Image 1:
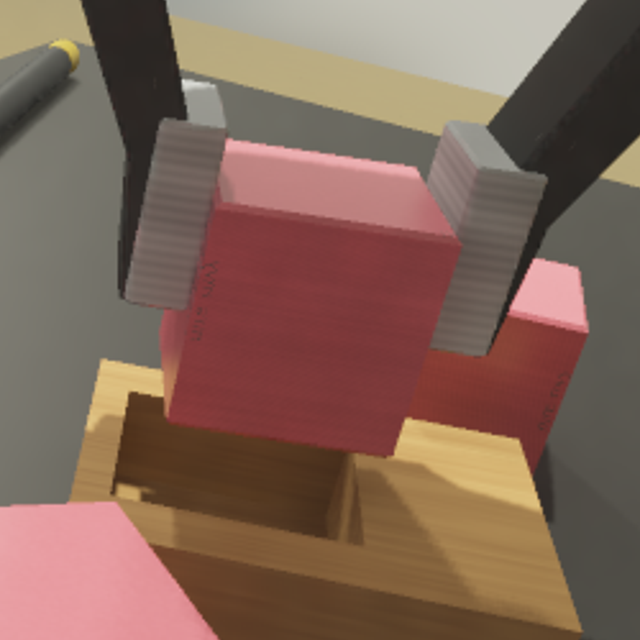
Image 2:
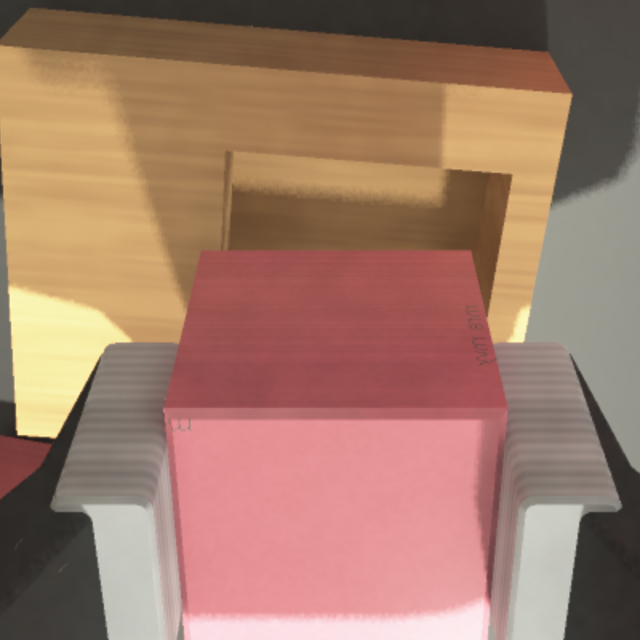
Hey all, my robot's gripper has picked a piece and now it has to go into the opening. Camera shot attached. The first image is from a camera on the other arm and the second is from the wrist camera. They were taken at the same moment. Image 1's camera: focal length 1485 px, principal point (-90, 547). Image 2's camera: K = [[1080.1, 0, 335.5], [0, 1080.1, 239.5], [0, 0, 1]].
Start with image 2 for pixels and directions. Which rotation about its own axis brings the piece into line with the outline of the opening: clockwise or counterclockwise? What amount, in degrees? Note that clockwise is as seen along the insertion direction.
clockwise, 5°

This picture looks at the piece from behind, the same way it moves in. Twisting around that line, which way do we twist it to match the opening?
Clockwise.

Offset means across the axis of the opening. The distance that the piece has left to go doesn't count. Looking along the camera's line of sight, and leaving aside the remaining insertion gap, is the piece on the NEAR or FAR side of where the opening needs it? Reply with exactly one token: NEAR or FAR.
FAR

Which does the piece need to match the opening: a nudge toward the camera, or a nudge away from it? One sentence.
It needs a nudge toward the camera.
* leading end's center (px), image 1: (267, 395)
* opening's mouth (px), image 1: (238, 462)
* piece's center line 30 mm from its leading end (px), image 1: (322, 193)
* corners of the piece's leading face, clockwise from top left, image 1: (163, 339), (354, 369), (384, 457), (170, 424)
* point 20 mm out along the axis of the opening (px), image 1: (272, 335)
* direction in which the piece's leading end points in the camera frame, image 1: [-0.12, 0.84, 0.52]
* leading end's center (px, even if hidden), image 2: (335, 359)
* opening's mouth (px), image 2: (355, 287)
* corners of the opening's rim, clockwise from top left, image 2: (225, 150), (512, 174), (471, 408), (214, 389)
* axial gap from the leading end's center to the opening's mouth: 8.9 mm
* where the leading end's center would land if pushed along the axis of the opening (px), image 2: (336, 321)
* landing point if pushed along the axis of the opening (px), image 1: (252, 449)
